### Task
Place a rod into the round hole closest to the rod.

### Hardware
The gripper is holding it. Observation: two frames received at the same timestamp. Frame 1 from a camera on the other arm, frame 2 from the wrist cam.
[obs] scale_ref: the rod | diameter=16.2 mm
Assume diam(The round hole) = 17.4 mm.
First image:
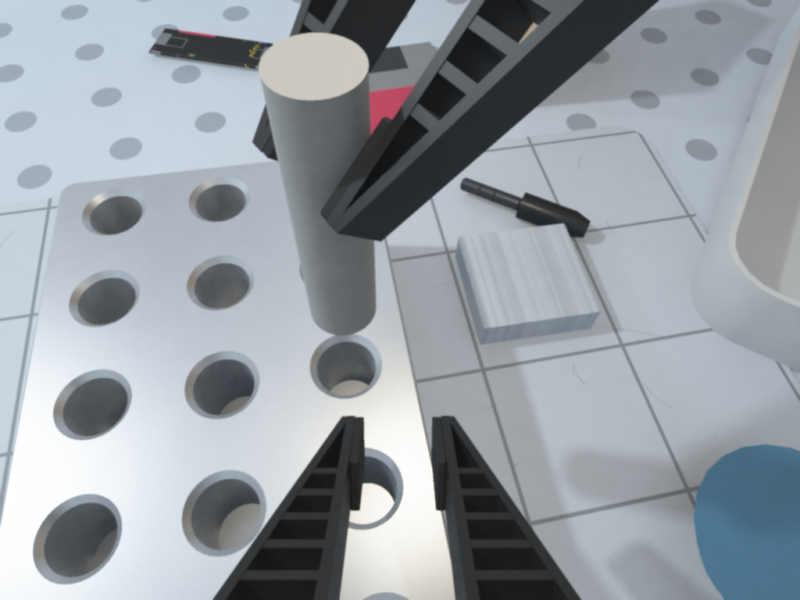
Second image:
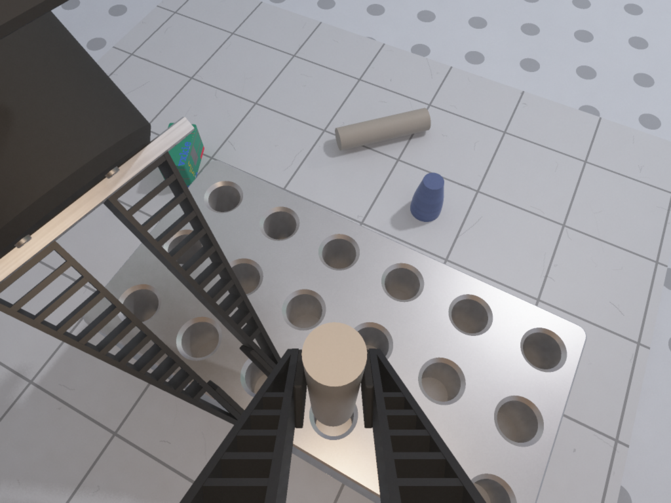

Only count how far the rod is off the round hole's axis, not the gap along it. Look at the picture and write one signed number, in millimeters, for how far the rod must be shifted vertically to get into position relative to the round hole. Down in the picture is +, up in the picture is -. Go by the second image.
-1.5 mm

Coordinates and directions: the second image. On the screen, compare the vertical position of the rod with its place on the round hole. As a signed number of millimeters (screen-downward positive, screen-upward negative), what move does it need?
-1.5 mm

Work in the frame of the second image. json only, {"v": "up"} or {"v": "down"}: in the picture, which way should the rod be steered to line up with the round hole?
{"v": "up"}
